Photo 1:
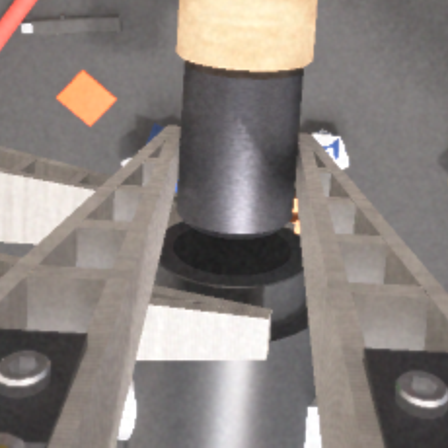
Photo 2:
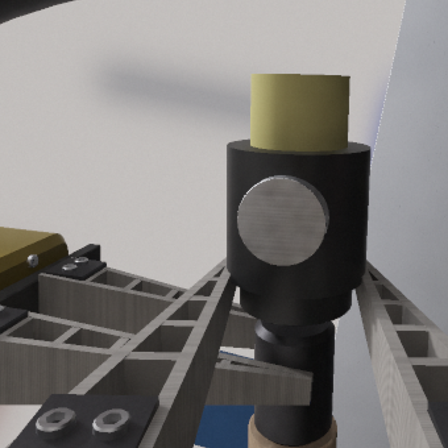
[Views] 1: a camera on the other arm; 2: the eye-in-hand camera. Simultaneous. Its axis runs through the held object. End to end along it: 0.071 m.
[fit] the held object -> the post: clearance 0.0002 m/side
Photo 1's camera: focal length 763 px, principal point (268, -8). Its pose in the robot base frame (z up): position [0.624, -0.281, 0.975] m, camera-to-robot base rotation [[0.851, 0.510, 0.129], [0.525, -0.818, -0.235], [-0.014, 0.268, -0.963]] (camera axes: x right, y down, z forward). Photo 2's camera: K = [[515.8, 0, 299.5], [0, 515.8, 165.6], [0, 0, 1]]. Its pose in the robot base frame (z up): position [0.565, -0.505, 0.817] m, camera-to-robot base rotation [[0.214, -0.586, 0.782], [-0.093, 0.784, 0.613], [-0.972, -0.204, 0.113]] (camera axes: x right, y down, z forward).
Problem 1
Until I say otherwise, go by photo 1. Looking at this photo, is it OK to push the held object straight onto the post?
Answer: Yes. It's lined up and straight, so guide it straight on.
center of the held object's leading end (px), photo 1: (232, 247)
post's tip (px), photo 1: (234, 217)
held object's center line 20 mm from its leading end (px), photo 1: (227, 332)
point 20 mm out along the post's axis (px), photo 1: (228, 303)
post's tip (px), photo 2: (295, 321)
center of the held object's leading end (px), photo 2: (295, 300)
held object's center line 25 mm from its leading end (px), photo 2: (297, 224)
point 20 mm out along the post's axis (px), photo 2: (296, 261)
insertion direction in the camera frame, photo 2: [-0.02, 0.99, 0.15]
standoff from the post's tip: 6.9 mm
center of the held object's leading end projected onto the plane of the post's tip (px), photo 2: (295, 321)
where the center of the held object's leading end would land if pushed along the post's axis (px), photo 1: (234, 217)
